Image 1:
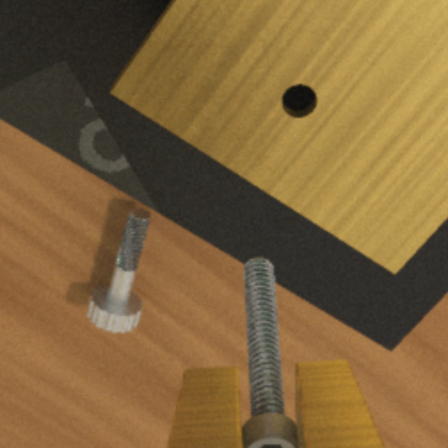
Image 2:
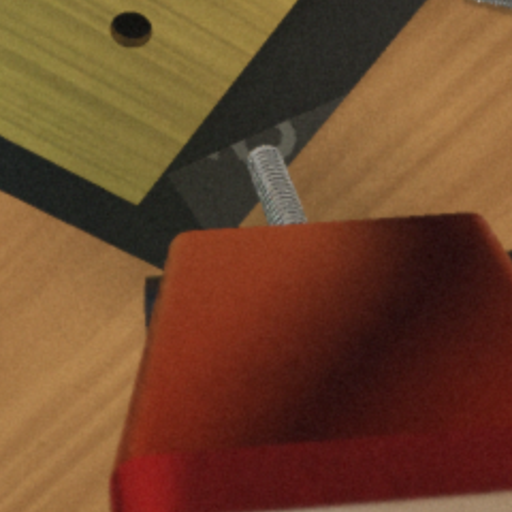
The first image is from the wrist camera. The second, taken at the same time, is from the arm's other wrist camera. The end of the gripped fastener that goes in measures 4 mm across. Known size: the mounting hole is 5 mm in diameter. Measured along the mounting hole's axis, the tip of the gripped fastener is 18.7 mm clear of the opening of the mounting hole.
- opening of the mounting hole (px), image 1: [299, 101]
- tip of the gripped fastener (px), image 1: [258, 268]
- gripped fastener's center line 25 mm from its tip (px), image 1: [268, 419]
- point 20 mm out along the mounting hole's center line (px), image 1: [313, 166]
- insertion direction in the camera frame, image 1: [-0.10, -0.54, 0.84]
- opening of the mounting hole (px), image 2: [131, 29]
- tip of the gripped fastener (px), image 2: [263, 159]
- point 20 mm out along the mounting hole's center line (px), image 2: [118, 119]
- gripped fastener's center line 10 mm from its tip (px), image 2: [283, 212]
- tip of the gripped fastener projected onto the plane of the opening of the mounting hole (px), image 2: [260, 73]
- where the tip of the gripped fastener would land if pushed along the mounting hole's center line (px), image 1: [251, 199]
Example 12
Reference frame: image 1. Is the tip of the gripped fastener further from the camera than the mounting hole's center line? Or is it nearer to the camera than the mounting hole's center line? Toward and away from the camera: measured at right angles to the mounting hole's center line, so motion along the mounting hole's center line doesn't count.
further
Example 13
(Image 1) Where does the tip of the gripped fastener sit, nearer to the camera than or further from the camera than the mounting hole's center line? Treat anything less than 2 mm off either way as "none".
further
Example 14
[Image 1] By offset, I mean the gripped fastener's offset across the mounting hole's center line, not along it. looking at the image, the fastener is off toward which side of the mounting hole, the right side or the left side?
the left side
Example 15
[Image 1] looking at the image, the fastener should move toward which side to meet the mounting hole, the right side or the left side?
the right side
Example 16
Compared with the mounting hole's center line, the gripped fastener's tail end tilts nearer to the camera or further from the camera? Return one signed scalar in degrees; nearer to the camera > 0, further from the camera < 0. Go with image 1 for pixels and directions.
-10
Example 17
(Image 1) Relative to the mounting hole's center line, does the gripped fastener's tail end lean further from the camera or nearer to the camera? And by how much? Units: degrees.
further, 10°
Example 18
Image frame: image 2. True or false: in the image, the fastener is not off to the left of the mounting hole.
True
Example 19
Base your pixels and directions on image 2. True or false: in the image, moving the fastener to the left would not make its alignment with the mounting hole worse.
True
